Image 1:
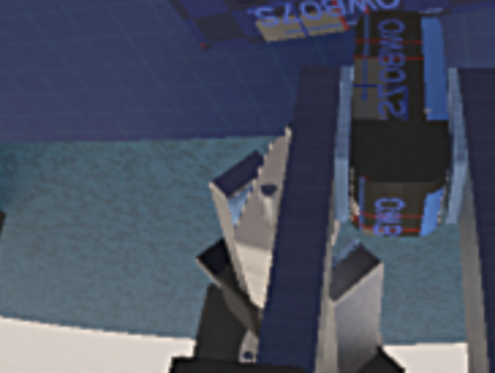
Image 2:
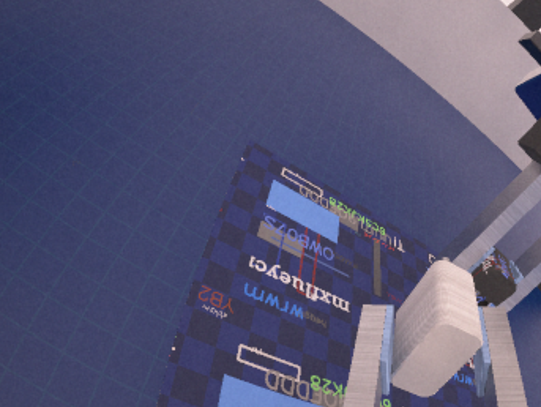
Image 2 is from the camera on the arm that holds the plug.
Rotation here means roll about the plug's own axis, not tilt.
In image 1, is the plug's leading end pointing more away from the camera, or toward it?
Toward
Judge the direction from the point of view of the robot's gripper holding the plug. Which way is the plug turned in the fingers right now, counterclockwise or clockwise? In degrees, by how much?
Clockwise, 30 degrees
